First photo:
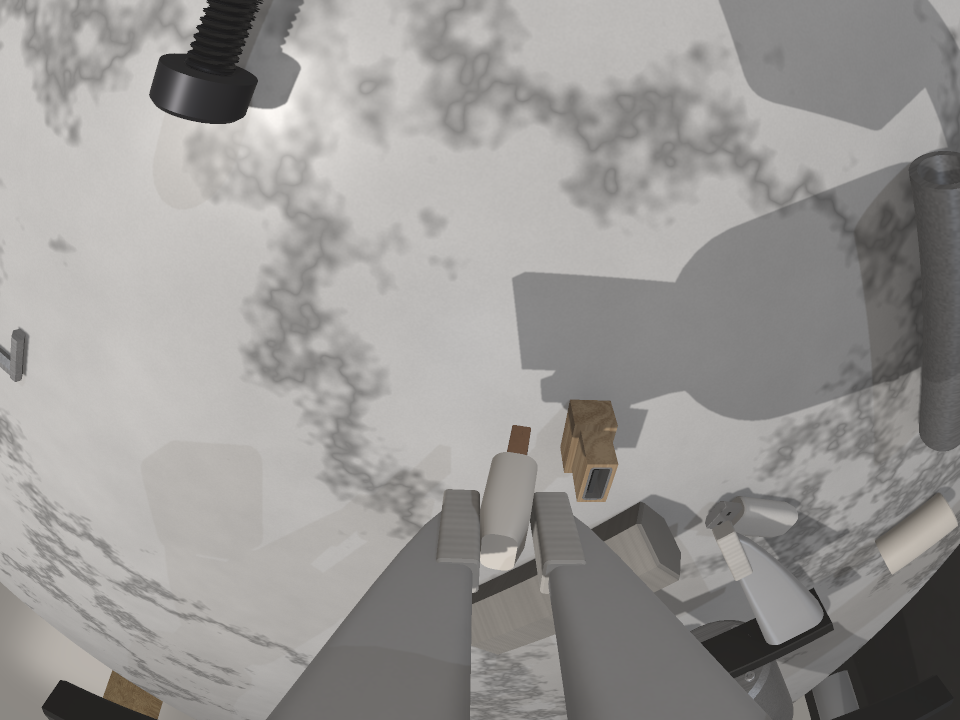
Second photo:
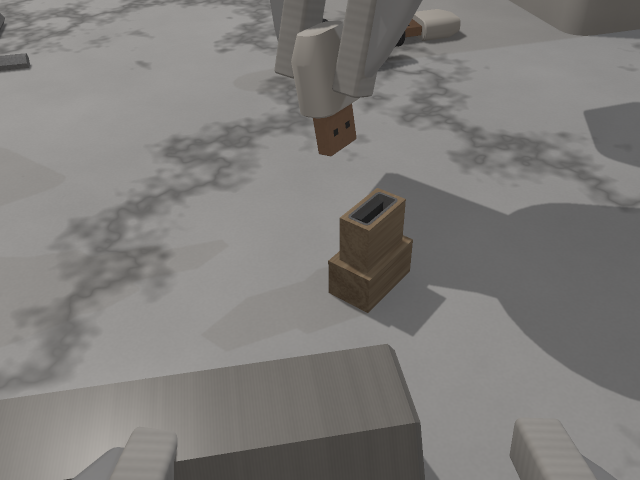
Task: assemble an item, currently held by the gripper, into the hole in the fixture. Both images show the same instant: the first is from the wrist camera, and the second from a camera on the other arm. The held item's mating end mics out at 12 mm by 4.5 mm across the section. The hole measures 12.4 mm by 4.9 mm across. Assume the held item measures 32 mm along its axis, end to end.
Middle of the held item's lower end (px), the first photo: (519, 443)
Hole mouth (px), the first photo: (597, 484)
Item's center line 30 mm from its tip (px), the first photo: (499, 545)
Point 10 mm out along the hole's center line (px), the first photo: (602, 512)
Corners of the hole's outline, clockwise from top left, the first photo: (592, 468), (610, 468), (600, 498), (584, 498)
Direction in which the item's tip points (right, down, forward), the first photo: [0.19, -0.56, 0.80]
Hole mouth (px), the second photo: (373, 208)
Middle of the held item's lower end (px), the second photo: (338, 146)
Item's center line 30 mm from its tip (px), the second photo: (321, 36)
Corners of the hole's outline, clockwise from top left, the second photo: (350, 216), (379, 193), (395, 199), (367, 224)
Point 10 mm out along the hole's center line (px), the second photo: (374, 173)
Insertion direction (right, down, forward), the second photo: [0.02, 0.78, 0.62]
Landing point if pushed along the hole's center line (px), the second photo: (338, 151)
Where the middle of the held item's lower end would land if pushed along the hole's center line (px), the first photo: (519, 439)
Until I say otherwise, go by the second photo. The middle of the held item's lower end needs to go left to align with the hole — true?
No
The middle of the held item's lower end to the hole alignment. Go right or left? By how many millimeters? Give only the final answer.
Right, 9.4 mm
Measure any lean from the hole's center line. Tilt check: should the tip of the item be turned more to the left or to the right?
left
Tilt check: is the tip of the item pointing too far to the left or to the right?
right
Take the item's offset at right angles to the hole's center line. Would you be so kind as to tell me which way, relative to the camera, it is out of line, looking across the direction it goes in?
Away from the camera
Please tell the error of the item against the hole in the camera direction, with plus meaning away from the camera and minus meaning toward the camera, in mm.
+26.8 mm
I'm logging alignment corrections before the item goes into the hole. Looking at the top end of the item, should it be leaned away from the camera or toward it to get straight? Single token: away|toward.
toward
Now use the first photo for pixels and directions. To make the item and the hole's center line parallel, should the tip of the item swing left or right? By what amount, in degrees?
Left, 10°
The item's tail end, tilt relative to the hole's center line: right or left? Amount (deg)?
Left, 10°
